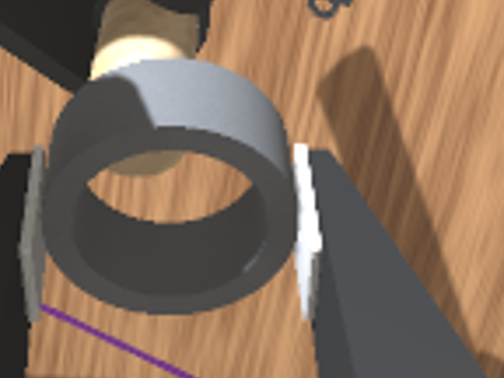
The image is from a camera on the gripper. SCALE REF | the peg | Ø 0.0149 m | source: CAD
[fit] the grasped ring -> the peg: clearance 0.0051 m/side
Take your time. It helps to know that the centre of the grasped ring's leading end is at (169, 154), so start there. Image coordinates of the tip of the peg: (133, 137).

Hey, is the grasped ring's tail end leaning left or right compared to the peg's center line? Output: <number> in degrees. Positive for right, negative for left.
+4

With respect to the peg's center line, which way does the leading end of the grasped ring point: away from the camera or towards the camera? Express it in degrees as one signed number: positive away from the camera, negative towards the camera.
+2

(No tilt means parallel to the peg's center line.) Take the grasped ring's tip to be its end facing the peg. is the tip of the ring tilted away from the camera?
yes

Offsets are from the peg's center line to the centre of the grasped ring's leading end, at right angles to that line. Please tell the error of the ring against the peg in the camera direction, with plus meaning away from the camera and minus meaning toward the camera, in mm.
+1.0 mm

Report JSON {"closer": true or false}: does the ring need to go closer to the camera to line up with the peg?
{"closer": true}

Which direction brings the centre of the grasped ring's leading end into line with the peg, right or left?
Left
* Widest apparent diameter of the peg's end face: 109 px
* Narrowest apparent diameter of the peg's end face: 82 px
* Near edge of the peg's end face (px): (138, 95)
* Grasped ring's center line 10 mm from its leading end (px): (169, 204)
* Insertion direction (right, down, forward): [0.09, -0.65, 0.76]
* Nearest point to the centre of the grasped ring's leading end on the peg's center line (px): (132, 144)
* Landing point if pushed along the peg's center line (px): (170, 147)
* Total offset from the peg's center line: 0.0052 m
